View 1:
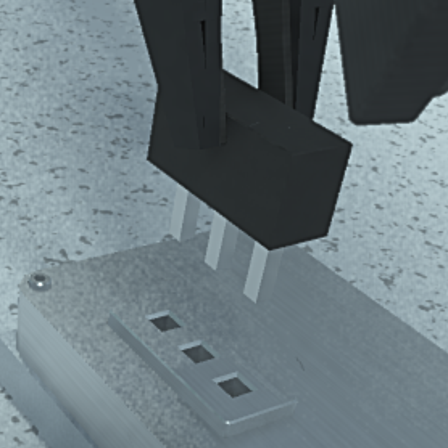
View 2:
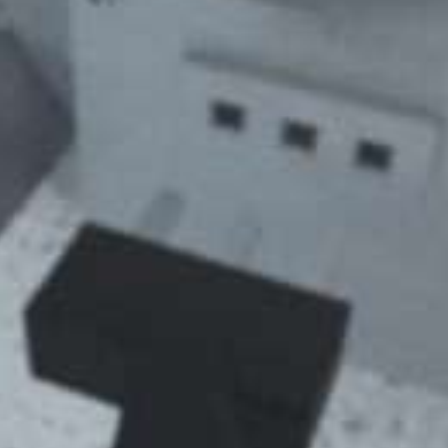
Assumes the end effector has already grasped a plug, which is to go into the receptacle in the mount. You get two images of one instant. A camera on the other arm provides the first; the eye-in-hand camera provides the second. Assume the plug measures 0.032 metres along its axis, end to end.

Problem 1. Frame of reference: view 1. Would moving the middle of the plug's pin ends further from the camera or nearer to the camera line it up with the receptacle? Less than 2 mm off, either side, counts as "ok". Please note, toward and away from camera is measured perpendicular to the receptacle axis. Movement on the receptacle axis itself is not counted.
ok

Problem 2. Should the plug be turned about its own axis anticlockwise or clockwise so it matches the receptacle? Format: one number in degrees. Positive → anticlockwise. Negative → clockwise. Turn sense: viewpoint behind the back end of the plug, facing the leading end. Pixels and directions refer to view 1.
0
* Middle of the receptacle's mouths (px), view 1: (198,351)
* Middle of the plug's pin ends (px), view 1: (217,264)
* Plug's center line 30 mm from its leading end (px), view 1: (248,117)
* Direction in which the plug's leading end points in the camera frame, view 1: [-0.07, 0.80, 0.59]
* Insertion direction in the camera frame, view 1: [-0.07, 0.80, 0.59]
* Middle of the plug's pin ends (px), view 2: (249,222)
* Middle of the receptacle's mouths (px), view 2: (298,138)
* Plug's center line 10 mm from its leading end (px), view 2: (225,269)
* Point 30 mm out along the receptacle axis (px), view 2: (231,266)
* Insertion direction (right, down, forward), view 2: [0.37, -0.61, 0.71]
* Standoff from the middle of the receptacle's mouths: 21.3 mm
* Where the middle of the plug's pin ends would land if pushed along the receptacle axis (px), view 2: (295,135)
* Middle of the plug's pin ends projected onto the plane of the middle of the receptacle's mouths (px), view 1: (199,353)
